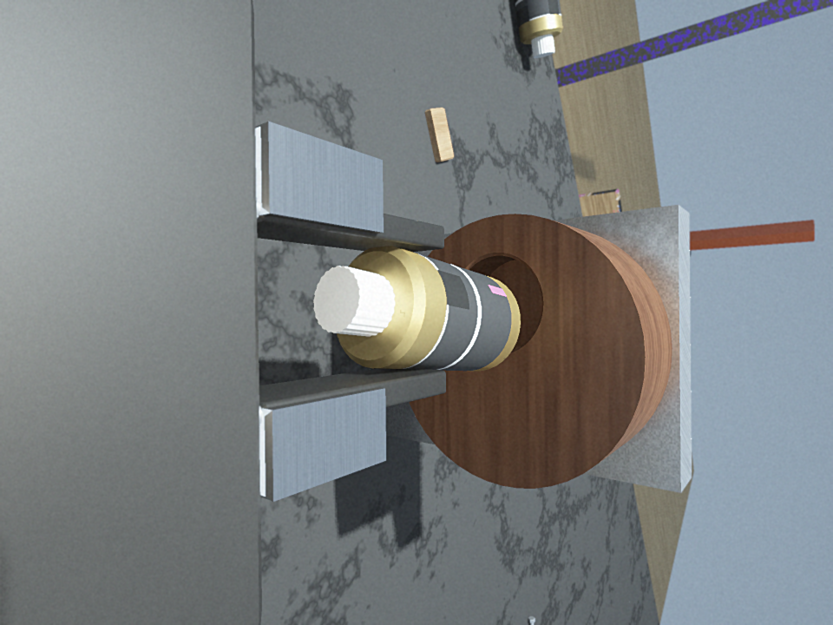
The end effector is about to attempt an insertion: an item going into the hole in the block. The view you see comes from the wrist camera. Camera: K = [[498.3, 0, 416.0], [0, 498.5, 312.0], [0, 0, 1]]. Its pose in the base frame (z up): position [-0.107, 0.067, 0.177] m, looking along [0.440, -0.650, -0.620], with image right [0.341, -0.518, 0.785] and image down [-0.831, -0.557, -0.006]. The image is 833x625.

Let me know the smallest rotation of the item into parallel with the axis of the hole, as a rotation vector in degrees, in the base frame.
[0, 0, 7]
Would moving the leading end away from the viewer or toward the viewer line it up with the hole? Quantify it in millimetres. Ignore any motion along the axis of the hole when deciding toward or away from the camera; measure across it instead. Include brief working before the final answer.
Leading end at [480, 323], hole at [495, 303]
Gap along the axis ≈ 9.9 mm
Pushed straight in, it lands at [494, 322]
Its miss has a component of 1.1 px away from the viewer
Scale that way ≈ 2.49 px/mm
Offset = 1.1 / 2.49 = 0.4 mm
Final answer: Toward, 0.4 mm
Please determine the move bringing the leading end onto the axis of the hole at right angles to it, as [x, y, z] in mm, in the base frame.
[5.6, 3.8, 0.3]
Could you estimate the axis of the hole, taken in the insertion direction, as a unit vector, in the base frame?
[0.57, -0.82, 0.00]
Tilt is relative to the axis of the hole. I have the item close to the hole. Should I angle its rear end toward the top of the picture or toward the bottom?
Bottom
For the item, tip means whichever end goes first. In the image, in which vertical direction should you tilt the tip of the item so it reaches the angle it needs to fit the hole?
Up
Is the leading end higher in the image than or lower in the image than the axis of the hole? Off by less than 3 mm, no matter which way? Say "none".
Lower
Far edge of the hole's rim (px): [455, 305]
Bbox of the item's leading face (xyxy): [446, 283, 517, 364]
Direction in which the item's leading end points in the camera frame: [0.62, 0.11, 0.78]
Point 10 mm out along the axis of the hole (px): [480, 303]
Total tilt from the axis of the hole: 7°
